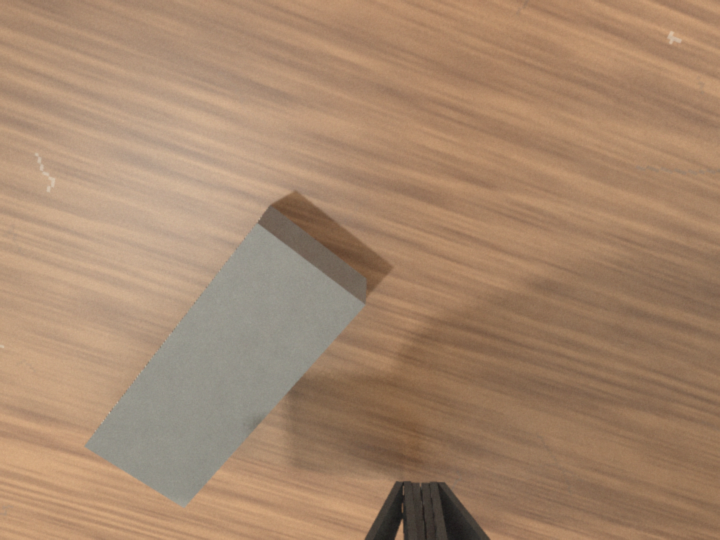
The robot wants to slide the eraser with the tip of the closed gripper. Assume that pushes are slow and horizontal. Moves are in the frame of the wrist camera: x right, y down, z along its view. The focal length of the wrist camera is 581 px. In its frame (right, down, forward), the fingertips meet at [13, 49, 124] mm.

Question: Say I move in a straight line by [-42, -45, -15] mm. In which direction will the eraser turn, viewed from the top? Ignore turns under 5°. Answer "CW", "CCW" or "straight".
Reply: CCW

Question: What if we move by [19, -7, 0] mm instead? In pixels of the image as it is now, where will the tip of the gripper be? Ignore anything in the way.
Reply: [510, 470]
